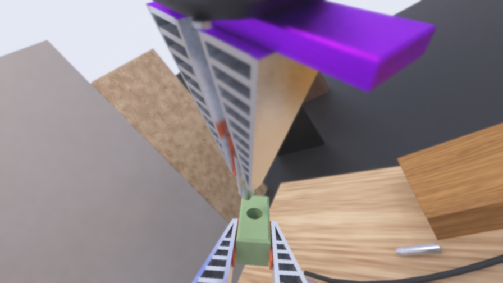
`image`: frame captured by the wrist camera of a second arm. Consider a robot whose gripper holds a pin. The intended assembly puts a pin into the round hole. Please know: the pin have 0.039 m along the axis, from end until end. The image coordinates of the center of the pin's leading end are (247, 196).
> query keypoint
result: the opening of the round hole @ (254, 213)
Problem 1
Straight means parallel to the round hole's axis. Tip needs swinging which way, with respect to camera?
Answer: Toward the camera.
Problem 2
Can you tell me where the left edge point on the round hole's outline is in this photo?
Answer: (246, 213)
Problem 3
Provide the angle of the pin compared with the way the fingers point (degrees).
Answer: 0 deg
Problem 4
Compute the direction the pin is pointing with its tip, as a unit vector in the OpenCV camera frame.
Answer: [0.04, 0.71, 0.70]
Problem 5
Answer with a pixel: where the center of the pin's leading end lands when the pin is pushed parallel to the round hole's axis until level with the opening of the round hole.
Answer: (246, 211)
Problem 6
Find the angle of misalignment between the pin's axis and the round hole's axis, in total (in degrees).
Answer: 20 deg
